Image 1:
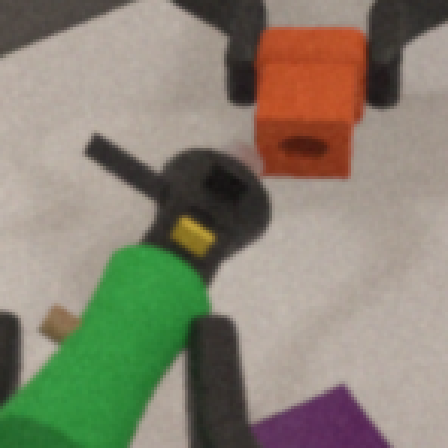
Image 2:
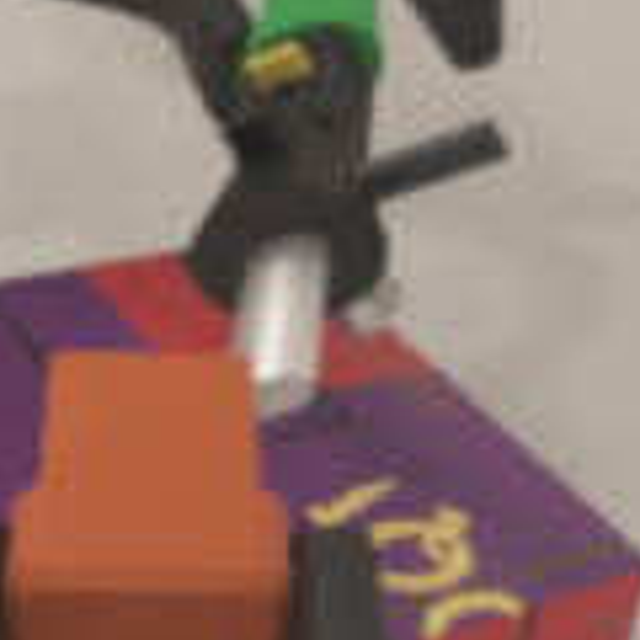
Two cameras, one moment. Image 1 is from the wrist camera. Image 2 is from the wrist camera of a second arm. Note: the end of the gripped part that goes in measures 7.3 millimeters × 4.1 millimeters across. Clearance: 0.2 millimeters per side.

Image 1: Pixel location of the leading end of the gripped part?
(243, 155)

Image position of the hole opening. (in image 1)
(302, 149)

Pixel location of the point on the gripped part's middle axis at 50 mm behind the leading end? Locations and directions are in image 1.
(132, 329)

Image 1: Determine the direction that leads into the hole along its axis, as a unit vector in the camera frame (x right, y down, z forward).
[0.18, -0.61, 0.77]

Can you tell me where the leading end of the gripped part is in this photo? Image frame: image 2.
(269, 397)

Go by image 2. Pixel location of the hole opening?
(151, 413)

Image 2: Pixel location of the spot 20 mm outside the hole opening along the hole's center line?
(153, 271)

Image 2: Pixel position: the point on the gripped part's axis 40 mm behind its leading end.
(310, 77)

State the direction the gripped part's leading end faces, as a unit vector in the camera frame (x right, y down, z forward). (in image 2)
[-0.13, 0.70, -0.70]

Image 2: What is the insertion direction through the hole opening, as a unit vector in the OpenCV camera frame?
[0.00, 0.56, -0.83]

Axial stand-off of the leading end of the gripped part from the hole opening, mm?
2.1 mm

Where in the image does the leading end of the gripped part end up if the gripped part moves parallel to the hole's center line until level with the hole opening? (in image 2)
(270, 413)

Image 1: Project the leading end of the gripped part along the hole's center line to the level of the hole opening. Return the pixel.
(244, 147)

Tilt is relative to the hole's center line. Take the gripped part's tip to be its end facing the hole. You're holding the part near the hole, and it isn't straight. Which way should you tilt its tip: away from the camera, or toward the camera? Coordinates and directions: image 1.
toward

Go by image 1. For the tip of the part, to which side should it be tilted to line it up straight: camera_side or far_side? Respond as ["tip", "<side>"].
["tip", "camera_side"]

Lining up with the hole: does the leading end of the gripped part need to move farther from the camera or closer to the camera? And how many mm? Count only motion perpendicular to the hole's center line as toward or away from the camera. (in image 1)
Closer, 1.3 mm

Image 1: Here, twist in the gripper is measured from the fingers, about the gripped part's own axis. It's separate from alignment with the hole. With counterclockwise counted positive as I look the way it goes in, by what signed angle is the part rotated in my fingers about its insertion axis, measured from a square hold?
-25.4°

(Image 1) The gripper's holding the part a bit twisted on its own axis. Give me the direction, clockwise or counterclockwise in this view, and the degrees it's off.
Clockwise, 25.4°

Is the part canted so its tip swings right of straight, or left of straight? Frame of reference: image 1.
Right

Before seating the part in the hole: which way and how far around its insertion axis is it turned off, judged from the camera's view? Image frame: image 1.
clockwise 30.8°

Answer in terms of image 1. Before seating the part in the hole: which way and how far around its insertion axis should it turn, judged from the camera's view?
counterclockwise 30.8°
